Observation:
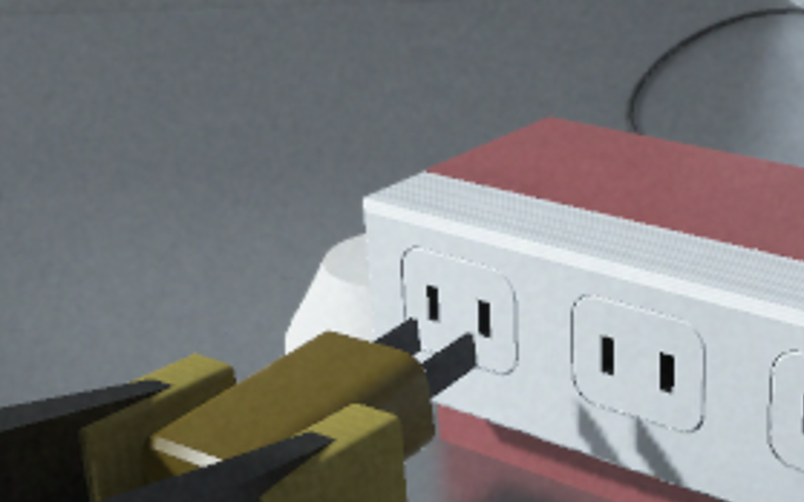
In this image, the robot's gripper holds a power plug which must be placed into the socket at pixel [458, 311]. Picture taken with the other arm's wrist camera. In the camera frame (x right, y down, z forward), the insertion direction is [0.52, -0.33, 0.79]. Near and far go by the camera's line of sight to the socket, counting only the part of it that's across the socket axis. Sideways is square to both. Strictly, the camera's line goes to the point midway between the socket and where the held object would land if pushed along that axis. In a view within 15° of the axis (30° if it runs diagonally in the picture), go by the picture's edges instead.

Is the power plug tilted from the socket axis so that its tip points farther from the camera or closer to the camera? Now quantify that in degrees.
closer, 2°

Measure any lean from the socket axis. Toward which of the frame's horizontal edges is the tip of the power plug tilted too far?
Toward the top edge

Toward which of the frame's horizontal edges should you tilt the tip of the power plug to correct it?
Toward the bottom edge

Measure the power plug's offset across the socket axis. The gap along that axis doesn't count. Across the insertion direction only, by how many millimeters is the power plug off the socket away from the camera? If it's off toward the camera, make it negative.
-15.1 mm

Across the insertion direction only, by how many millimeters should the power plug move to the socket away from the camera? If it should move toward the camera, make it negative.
+15.1 mm

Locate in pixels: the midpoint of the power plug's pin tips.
(445,340)

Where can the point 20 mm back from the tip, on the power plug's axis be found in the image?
(367,393)

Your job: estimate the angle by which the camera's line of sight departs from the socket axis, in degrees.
47°

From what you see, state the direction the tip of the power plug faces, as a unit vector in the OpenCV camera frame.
[0.52, -0.38, 0.77]

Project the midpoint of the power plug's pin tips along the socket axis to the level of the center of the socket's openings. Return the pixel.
(515,298)

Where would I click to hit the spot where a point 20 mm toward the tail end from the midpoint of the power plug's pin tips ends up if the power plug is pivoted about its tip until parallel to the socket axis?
(366,387)
